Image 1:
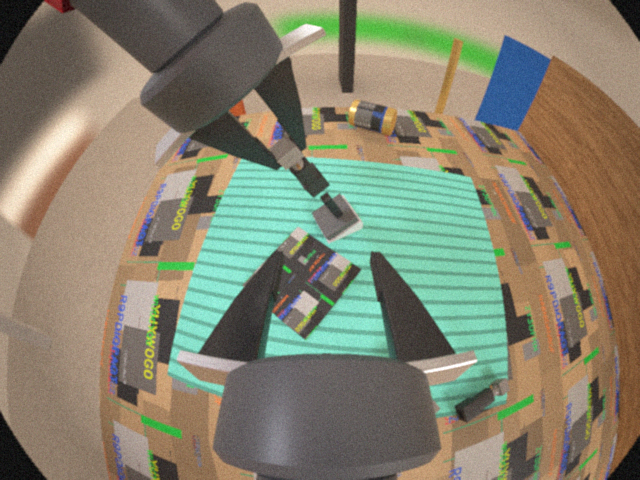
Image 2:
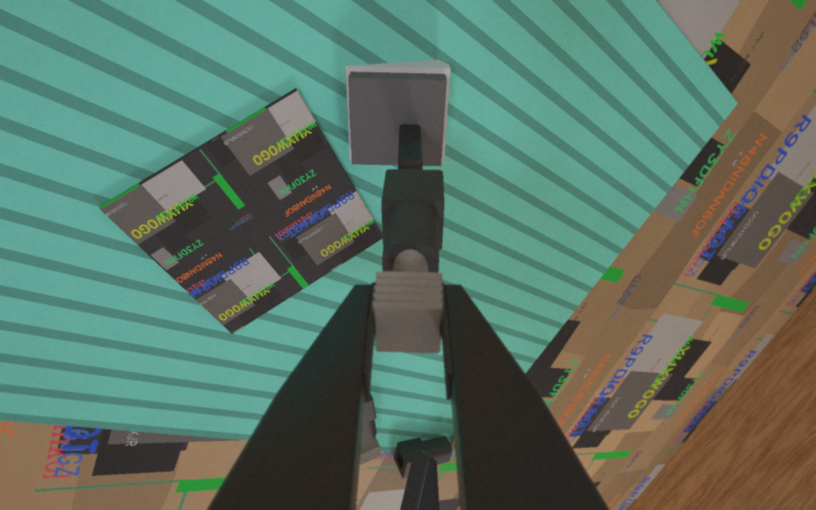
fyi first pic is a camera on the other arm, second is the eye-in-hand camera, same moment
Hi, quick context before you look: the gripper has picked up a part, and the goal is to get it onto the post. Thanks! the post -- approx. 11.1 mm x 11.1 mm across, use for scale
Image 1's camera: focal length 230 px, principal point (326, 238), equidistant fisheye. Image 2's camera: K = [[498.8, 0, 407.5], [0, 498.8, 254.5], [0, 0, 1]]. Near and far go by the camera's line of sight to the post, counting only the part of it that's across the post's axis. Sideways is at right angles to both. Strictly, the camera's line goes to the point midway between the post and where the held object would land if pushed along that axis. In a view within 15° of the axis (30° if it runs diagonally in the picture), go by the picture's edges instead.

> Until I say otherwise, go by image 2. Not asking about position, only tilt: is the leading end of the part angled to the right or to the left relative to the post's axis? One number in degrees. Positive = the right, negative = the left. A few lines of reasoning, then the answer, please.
Leading end at (414, 193)
50 mm back along its center line: (410, 277)
If it were straight, that would be at (416, 264)
The difference has a component of 6.2 px to the left
At about 3.17 px/mm, that's 6.2 / 3.17 = 2.0 mm
Its back end leans asin(2.0 / 50) = 2° that way, so its leading end points to the right
=> 2

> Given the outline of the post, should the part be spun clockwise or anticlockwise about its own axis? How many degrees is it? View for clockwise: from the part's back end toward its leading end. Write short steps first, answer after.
Across its leading end, its midline runs from (386, 193) to (442, 194)
Matched to the post, that would run from (386, 192) to (442, 194)
So it's rolled about 1° anticlockwise
=> clockwise, 1°

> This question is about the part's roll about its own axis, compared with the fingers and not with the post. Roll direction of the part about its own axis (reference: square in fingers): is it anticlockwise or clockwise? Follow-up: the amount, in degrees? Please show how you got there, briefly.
Across its leading end, its midline runs from (386, 193) to (442, 194)
Square in the fingers, that would run from (386, 193) to (442, 194)
So it's rolled about 0°
=> 0°

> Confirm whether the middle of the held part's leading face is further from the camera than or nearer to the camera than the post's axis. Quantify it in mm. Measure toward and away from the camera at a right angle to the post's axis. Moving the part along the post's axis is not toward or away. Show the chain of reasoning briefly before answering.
Image 2: leading end at (414, 193), post at (410, 172)
Image 1: leading end at (316, 184), post at (324, 196)
Let g be the gap along the axis, d the offset away from image 2's camera, and s the offset to the right in image 2
s ≈ 1.5 mm
In image 2 it looks 8.3 mm out along the axis: 0.4 g + 0.92 d - 0.01 s = 8.3
In image 1 it looks 15.2 mm out along the axis: 0.6 g - 0.8 d - 0.02 s = 15.2
Solving: g = 23.7 mm, d = -1.3 mm
=> nearer, 1.3 mm

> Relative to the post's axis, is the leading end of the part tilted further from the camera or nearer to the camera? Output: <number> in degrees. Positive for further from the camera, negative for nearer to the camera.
-6

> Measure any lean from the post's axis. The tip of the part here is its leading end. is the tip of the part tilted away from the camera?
no
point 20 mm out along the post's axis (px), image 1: (317, 188)
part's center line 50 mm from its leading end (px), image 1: (295, 161)
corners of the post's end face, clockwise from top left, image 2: (402, 164), (418, 165), (418, 180), (401, 180)
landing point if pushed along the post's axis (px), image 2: (413, 169)
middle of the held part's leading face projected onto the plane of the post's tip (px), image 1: (325, 195)

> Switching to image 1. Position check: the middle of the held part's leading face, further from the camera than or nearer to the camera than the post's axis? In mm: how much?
further, 1.3 mm
